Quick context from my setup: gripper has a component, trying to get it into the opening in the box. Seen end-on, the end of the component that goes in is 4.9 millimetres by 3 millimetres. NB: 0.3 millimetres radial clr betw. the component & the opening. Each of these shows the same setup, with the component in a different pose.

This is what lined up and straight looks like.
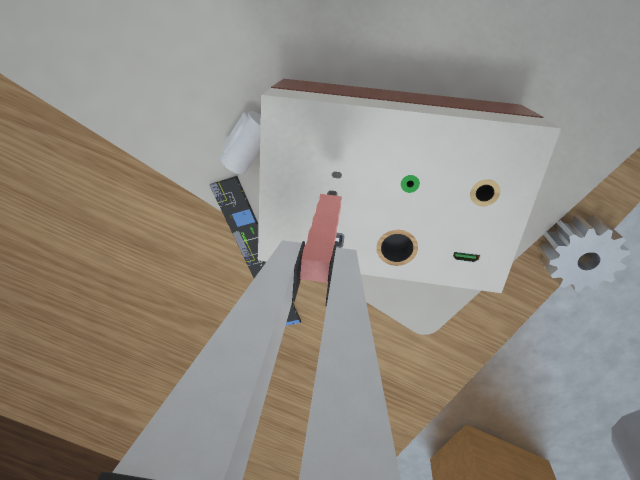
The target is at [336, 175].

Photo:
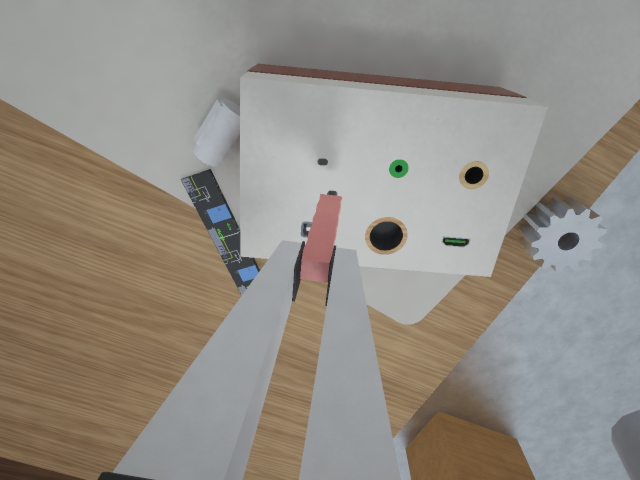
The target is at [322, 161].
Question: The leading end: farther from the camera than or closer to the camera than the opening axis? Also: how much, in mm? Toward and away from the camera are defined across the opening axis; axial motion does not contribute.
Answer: farther, 9.1 mm
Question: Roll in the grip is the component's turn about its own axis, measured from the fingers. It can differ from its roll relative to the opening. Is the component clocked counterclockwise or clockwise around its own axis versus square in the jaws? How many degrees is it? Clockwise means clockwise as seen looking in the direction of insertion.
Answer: 0.0 deg
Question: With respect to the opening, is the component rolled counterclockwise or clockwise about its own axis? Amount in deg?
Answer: 0.0 deg
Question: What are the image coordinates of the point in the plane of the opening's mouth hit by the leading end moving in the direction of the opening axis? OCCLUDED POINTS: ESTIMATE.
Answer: [332, 179]
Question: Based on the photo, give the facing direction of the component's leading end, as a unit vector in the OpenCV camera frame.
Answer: [0.11, -0.46, 0.88]
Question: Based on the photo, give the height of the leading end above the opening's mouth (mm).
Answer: 18.8 mm

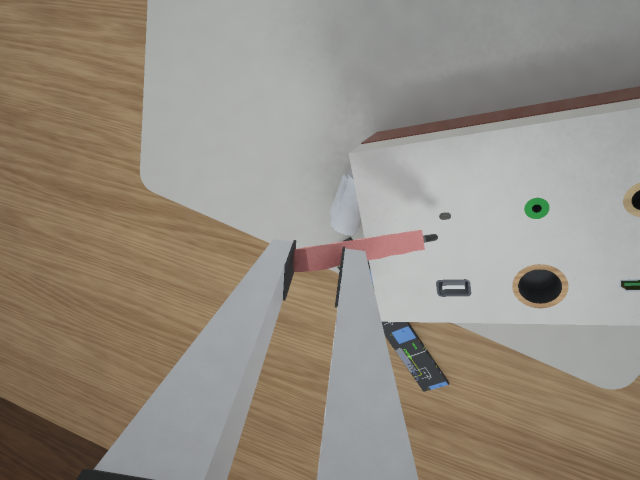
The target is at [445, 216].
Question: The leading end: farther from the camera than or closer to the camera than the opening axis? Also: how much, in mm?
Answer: farther, 2.0 mm
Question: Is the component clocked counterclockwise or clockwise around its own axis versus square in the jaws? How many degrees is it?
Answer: counterclockwise, 23.5 deg
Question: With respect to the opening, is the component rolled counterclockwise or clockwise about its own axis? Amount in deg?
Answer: counterclockwise, 8.9 deg
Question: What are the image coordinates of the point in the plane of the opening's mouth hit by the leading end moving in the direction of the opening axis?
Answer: [439, 219]
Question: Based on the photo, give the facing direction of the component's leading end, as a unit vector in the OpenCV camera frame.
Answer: [0.80, -0.11, 0.59]
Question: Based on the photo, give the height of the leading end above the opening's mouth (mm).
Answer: 22.6 mm

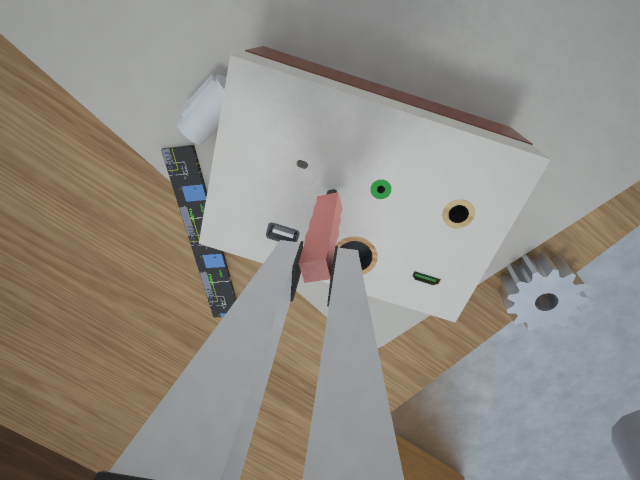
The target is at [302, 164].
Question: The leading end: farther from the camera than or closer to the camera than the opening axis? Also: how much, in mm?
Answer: farther, 6.9 mm
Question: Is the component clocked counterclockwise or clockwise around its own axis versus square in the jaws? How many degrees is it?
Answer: counterclockwise, 18.6 deg
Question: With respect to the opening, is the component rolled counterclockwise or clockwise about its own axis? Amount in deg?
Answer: counterclockwise, 29.8 deg
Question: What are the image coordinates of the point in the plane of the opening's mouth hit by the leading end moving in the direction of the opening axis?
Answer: [332, 190]
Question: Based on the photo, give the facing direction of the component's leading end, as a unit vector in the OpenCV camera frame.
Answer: [0.11, -0.47, 0.88]
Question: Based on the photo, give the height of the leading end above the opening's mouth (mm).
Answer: 2.1 mm
